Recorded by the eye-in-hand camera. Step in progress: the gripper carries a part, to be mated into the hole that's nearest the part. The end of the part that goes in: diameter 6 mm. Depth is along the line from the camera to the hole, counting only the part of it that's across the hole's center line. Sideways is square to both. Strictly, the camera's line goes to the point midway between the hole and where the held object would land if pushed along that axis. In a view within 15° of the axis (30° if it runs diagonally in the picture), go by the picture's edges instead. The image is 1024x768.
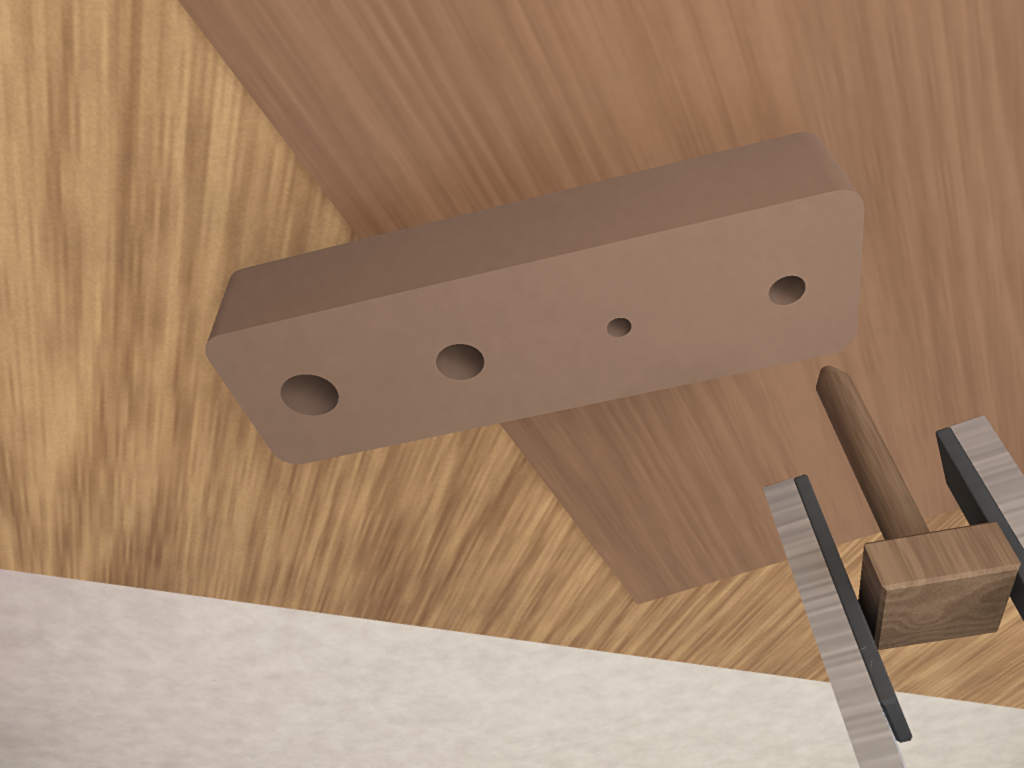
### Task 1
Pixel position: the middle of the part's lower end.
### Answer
[826, 370]
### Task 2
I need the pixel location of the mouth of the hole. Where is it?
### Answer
[787, 290]
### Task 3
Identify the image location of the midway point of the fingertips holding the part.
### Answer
[876, 477]
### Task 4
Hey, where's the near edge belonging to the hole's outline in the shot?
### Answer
[781, 278]
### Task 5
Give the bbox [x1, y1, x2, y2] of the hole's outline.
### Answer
[768, 275, 805, 305]
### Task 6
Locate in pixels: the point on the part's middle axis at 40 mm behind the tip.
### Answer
[919, 561]
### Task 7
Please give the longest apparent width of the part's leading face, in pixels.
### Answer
14 px
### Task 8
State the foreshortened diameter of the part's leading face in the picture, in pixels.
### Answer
9 px
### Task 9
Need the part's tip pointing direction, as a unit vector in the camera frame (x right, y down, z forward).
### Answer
[-0.04, -0.69, 0.73]
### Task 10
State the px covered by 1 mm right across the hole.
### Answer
5.4
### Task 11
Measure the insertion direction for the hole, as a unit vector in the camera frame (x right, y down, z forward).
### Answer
[-0.04, -0.69, 0.73]
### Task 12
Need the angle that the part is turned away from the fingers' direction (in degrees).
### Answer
0°
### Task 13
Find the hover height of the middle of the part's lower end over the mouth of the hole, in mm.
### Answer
23 mm
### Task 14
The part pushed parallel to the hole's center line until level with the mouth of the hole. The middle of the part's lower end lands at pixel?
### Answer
[788, 292]
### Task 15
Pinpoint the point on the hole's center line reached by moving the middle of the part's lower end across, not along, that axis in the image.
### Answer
[824, 368]
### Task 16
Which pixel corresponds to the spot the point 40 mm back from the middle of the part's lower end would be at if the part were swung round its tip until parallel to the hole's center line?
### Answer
[919, 561]
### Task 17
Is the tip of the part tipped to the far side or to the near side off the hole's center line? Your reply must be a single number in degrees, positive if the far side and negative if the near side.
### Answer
0
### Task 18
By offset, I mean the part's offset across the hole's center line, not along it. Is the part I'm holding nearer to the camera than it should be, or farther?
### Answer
It's farther than it should be.
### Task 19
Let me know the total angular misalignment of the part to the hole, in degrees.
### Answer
0°
